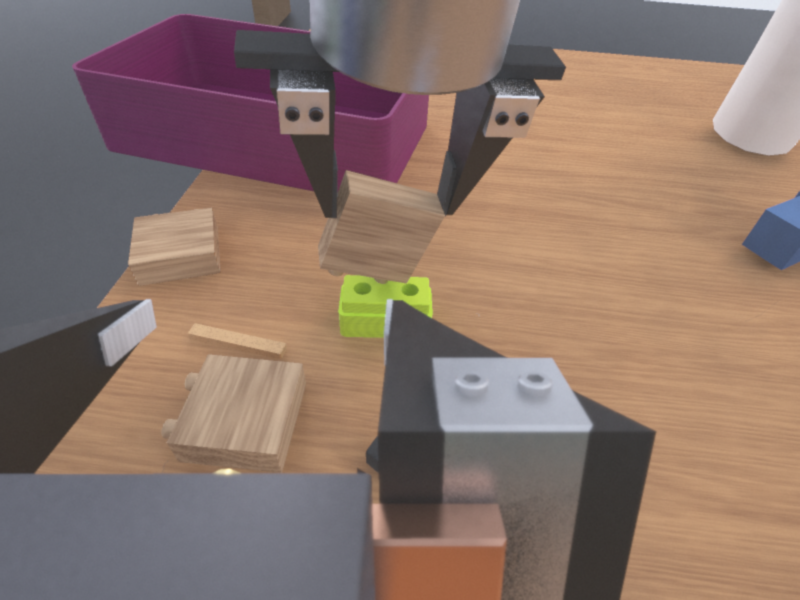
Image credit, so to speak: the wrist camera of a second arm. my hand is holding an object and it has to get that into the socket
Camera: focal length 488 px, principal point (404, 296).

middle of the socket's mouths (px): (386, 289)
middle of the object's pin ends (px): (358, 275)
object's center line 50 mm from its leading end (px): (392, 201)
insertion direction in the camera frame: [-0.04, 0.70, 0.71]
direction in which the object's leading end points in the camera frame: [-0.39, 0.67, 0.63]
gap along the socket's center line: 7.0 mm
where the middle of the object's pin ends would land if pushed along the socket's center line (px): (358, 284)
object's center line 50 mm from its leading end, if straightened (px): (355, 196)
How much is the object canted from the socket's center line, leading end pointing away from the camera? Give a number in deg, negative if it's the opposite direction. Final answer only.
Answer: -1
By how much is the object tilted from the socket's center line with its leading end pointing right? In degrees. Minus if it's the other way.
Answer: -20
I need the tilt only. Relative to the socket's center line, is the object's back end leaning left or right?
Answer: right
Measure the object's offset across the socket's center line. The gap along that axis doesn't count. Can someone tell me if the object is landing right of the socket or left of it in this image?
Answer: It's landing left of it.
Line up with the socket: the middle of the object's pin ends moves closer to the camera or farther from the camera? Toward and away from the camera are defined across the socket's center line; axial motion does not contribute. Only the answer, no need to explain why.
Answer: closer
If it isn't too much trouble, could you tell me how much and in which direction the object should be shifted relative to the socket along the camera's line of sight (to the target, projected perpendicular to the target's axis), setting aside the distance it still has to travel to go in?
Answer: 3.6 mm toward the camera
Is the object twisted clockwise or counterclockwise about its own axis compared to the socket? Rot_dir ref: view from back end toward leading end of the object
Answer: counterclockwise
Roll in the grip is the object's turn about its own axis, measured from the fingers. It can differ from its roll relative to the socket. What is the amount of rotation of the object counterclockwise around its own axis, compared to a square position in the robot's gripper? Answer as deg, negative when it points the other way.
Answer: 0
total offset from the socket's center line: 15.7 mm
